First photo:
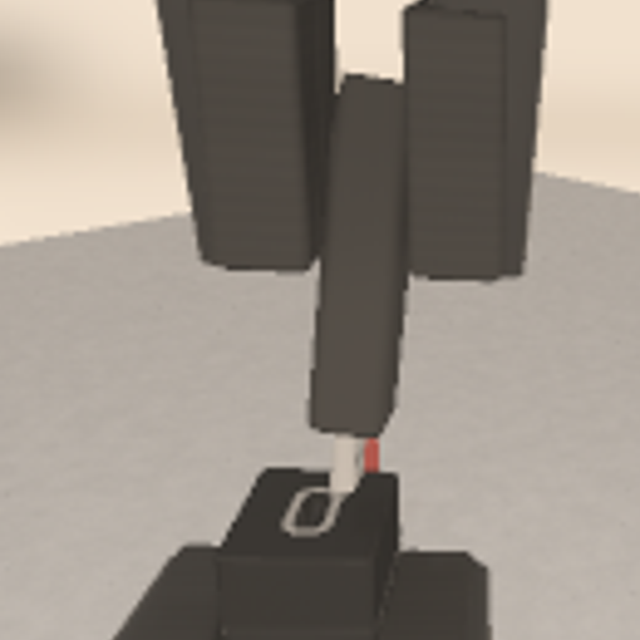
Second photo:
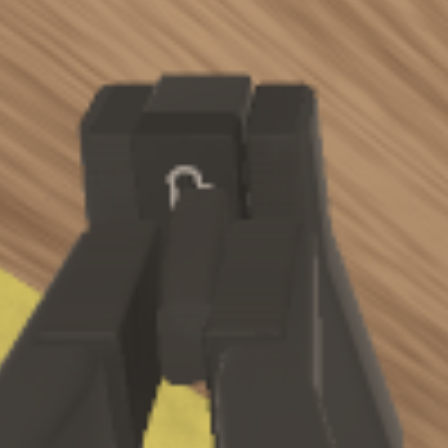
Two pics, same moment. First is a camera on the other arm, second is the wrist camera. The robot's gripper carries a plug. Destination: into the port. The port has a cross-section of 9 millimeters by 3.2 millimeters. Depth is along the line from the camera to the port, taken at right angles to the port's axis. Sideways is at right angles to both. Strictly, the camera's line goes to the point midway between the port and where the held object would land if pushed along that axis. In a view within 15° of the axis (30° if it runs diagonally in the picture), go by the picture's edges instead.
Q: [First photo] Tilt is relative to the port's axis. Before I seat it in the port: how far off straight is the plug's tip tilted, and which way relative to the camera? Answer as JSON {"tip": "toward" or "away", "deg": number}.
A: {"tip": "toward", "deg": 6}

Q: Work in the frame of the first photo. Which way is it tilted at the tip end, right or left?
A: left

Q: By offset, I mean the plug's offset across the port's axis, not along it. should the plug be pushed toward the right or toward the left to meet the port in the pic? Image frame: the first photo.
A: toward the left

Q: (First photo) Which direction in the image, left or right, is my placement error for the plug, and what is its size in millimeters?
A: Right, 3.6 mm
